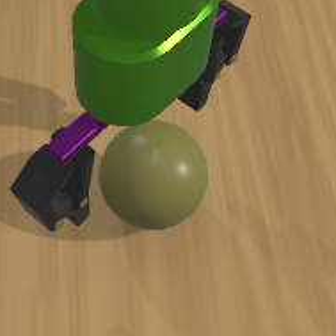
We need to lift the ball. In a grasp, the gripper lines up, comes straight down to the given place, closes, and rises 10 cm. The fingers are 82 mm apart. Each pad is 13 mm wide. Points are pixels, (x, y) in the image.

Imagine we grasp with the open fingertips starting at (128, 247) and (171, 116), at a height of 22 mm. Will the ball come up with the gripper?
Yes
